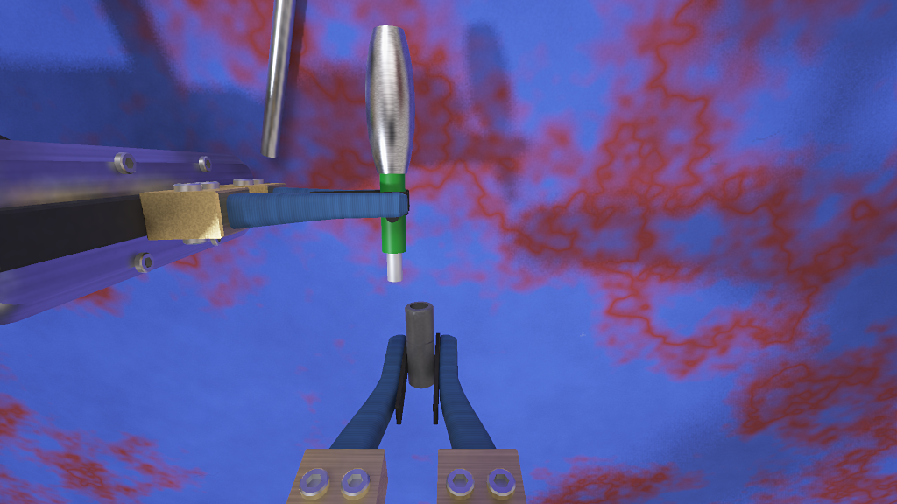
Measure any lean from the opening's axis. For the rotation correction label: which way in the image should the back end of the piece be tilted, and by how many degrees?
Left, 2°

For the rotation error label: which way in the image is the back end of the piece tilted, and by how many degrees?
Right, 2°

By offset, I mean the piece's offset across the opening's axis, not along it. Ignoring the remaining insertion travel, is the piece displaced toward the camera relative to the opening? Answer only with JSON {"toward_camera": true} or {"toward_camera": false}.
{"toward_camera": false}

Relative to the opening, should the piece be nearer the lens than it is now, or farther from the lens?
Nearer

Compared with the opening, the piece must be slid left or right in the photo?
Right

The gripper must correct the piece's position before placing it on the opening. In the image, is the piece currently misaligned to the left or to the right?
To the left

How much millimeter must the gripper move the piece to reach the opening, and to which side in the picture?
6.6 mm to the right
